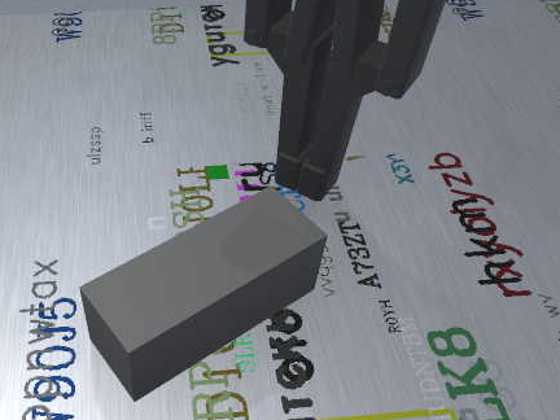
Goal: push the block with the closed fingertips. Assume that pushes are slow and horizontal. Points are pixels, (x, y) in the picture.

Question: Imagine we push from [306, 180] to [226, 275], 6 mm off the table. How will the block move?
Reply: It slides along with almost no turn.
